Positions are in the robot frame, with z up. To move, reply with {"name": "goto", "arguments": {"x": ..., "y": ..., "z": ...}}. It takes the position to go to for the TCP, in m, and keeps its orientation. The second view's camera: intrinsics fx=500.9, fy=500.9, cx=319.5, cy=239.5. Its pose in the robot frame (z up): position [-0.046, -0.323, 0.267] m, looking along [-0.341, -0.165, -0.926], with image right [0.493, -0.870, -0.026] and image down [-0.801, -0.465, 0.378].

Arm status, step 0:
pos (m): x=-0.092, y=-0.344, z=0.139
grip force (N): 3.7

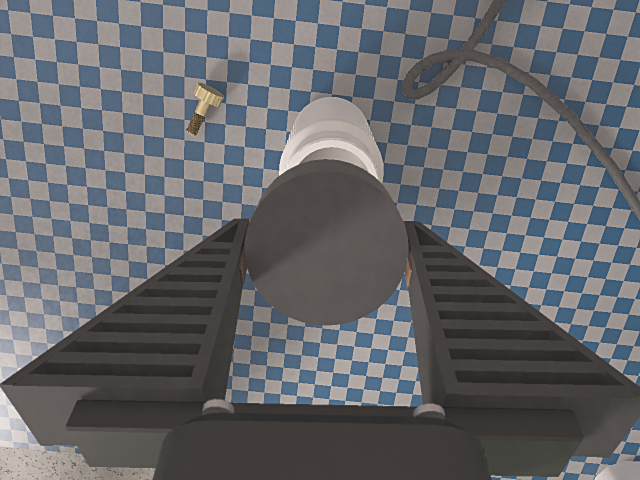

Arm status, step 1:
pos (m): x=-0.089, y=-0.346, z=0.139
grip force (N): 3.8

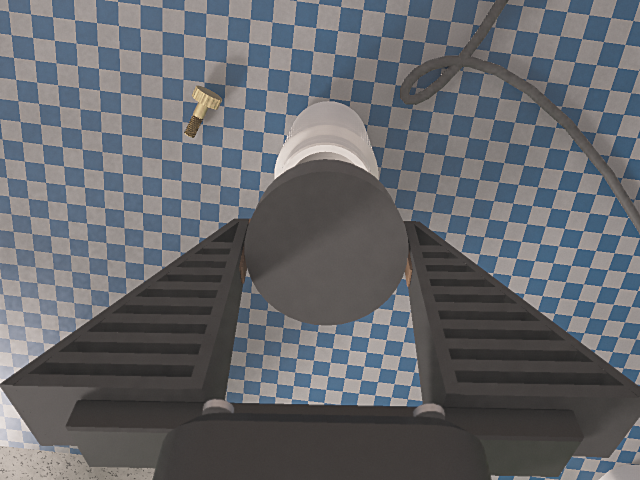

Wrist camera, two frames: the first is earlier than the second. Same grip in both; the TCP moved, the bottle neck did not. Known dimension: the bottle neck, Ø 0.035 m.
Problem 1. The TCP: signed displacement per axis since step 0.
x=0.003, y=-0.002, z=0.000
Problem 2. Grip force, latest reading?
3.8 N
